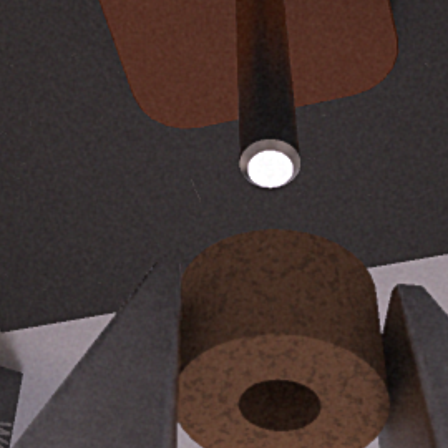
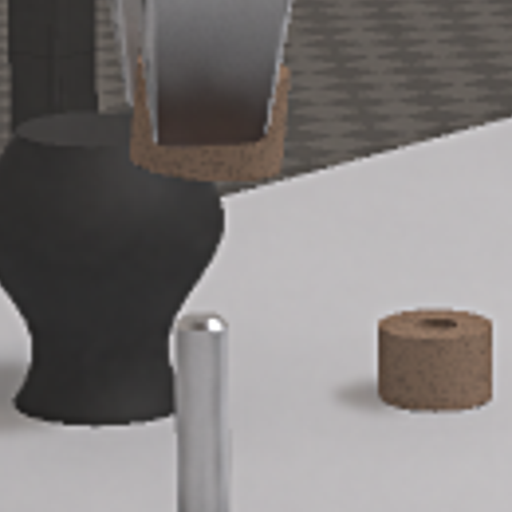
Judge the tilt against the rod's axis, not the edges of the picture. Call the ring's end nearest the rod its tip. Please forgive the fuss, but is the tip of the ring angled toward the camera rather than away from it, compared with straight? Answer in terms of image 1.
Yes
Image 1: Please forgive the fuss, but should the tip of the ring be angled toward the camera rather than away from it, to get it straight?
No
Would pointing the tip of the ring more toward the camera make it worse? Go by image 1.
Yes
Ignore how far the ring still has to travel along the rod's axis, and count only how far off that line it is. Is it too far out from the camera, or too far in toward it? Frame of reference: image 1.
Too far out from the camera, 1 mm.
